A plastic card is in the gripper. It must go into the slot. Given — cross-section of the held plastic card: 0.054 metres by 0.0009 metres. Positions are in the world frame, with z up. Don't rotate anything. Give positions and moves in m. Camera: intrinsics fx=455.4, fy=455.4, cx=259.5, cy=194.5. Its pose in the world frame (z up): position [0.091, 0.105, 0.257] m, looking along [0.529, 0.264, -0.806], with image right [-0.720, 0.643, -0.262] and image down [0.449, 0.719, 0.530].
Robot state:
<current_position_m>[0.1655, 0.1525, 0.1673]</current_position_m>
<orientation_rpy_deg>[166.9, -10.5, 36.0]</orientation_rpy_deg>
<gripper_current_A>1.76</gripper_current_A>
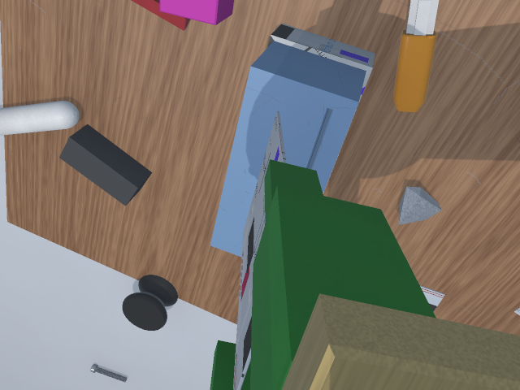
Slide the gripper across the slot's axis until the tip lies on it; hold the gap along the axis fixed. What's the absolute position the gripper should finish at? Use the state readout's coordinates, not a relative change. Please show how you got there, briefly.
Now at [0.1655, 0.1525, 0.1673]
Move by [-0.0095, 0.0146, 0.0000]
x: 0.1655 - 0.0095 = 0.1560
y: 0.1525 + 0.0146 = 0.1671
z: 0.1673 + 0.0000 = 0.1673
Answer: [0.1560, 0.1671, 0.1673]

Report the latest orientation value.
[166.9, -10.5, 36.0]
